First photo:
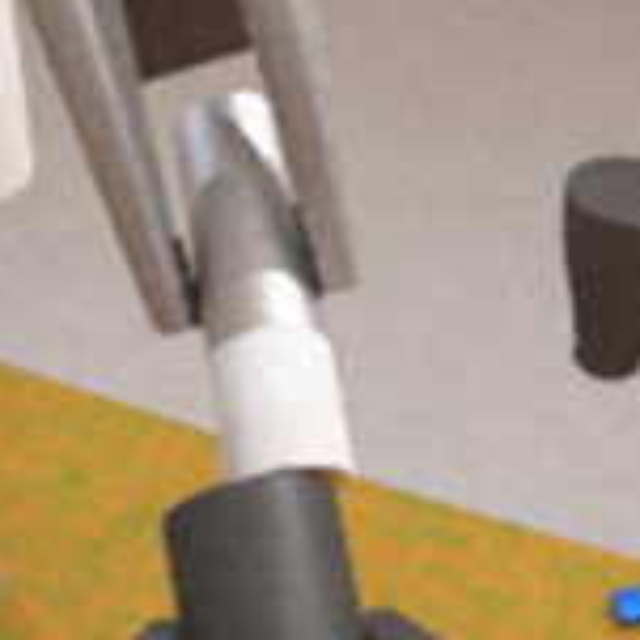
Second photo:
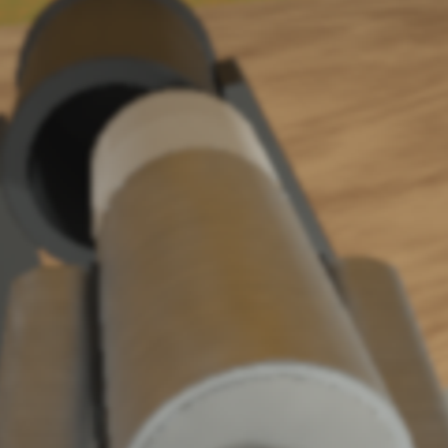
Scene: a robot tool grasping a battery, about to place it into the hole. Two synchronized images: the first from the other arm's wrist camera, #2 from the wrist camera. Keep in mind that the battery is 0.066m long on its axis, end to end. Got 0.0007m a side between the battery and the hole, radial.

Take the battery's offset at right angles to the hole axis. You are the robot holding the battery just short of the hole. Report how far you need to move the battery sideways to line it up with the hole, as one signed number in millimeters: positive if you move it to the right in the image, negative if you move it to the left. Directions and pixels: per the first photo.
-6.5 mm
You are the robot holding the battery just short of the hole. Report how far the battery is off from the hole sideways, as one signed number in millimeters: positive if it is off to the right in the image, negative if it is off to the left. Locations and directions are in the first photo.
+6.5 mm
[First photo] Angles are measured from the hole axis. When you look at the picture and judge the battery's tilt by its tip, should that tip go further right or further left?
The tip should go further right.
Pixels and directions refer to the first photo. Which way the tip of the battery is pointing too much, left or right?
It points too much to the left.
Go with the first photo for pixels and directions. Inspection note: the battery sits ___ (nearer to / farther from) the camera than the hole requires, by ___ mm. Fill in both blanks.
Nearer to, 1.0 mm
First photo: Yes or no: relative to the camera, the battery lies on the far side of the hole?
No
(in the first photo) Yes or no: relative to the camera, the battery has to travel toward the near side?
No
